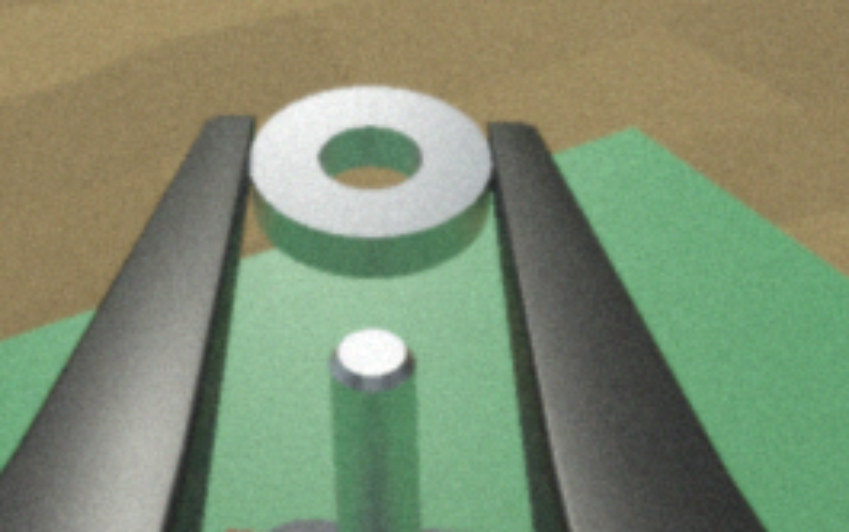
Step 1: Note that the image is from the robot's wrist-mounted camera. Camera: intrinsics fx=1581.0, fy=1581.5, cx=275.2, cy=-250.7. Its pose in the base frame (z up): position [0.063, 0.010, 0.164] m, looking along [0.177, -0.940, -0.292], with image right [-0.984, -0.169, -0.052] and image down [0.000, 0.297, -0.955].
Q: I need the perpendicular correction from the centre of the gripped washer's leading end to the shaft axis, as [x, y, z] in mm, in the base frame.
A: [-0.2, 5.0, 0.0]
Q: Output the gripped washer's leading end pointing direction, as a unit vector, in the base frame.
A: [0.03, -0.09, -1.00]
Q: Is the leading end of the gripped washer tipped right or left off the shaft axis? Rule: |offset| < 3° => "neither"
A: neither
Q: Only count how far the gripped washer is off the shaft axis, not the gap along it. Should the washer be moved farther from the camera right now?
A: No
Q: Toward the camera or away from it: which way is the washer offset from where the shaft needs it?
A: Away
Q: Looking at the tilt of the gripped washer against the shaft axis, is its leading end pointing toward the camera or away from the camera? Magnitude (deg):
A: 5° away
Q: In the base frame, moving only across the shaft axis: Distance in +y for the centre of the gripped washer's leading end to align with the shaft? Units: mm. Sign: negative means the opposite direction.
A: 5.0
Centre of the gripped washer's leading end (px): (370, 199)
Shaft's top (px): (372, 352)
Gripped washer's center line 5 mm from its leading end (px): (370, 159)
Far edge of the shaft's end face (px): (371, 331)
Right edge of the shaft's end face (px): (403, 351)
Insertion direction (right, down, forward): [0.05, 0.95, 0.29]
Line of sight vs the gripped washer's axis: 52°
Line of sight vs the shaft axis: 52°
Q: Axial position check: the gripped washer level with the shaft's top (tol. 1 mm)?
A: No
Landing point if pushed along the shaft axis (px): (375, 321)
